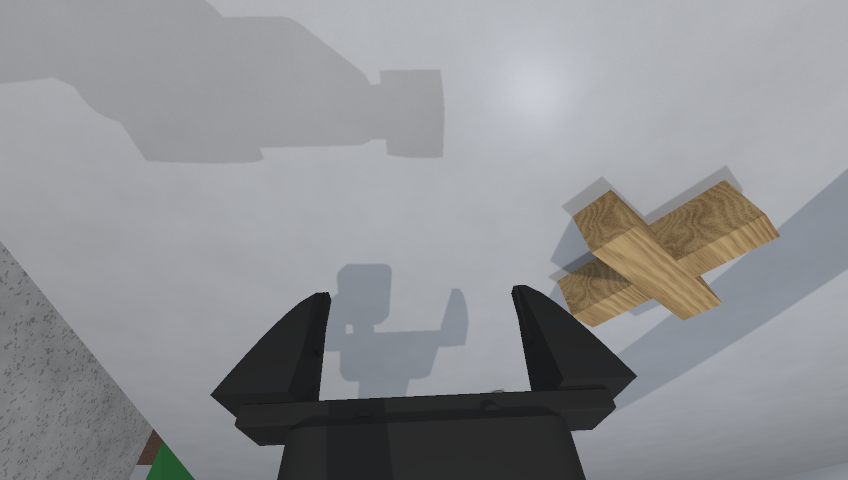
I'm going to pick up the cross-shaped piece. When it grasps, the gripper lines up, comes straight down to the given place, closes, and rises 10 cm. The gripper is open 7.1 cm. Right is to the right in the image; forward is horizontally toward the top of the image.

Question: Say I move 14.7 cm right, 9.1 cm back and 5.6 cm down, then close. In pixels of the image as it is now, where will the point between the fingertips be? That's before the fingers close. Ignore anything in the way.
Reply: (625, 299)

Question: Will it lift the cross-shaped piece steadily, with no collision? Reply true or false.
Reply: false

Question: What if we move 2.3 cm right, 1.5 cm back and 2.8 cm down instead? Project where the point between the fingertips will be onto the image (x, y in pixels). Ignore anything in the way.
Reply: (468, 261)

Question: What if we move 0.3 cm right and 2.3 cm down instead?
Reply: (427, 249)
